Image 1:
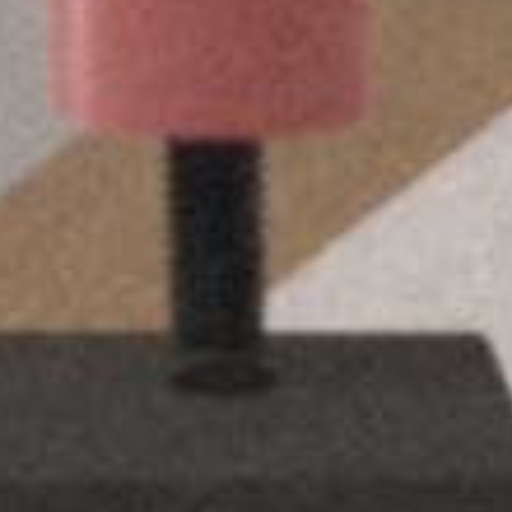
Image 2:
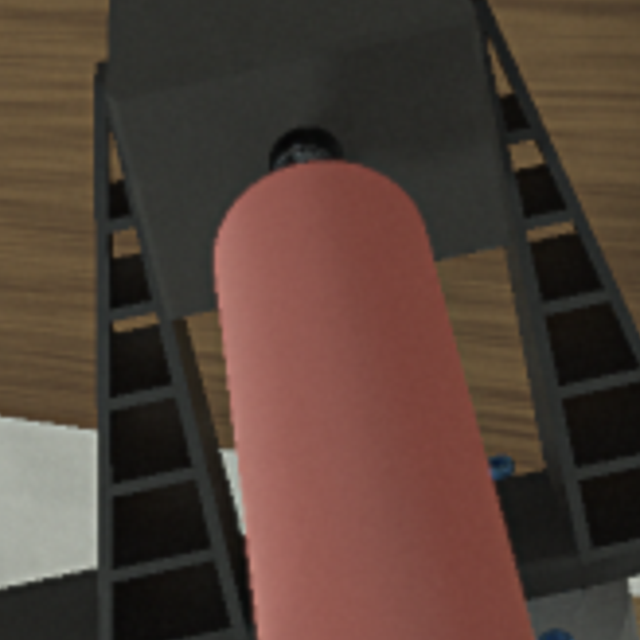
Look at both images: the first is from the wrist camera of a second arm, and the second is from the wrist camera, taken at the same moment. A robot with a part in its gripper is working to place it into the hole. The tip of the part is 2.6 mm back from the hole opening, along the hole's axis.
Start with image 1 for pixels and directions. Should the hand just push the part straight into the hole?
Yes. It's lined up and straight, so slide it straight in.
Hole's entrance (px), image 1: (224, 380)
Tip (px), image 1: (217, 350)
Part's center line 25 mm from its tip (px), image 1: (211, 15)
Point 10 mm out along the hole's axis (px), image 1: (221, 255)
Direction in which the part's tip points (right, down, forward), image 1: [-0.03, 0.90, 0.44]
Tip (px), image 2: (305, 173)
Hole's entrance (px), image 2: (306, 160)
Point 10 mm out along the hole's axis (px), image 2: (314, 202)
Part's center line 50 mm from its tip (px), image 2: (356, 436)
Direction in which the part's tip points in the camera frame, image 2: [-0.07, -0.35, 0.93]
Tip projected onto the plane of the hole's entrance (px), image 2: (303, 163)
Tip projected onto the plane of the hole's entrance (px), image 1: (218, 381)
